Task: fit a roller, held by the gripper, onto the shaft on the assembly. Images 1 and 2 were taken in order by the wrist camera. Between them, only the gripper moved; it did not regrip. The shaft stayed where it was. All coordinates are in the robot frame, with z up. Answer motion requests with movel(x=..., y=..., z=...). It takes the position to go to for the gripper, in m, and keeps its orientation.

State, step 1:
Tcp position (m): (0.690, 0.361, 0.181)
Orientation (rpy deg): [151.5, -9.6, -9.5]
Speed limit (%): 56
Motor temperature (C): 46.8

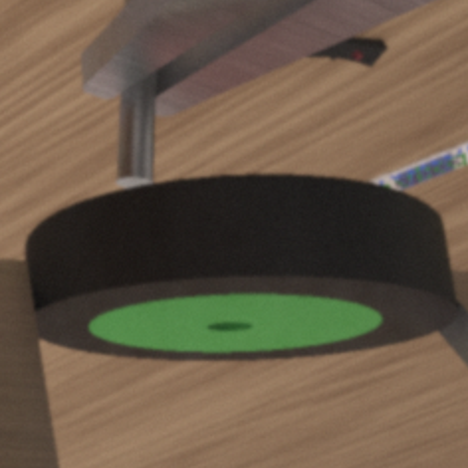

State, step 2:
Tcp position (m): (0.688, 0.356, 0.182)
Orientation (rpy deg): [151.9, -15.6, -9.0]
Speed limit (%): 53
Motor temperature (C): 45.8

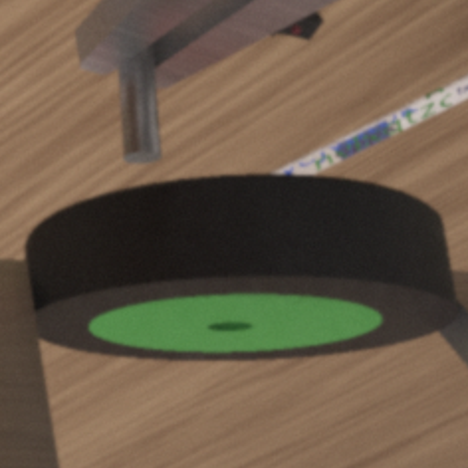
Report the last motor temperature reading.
45.8 C
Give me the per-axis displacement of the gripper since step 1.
(-0.002, -0.005, 0.001)
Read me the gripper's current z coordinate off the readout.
0.182 m
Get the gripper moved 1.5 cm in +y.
movel(x=0.688, y=0.371, z=0.182)
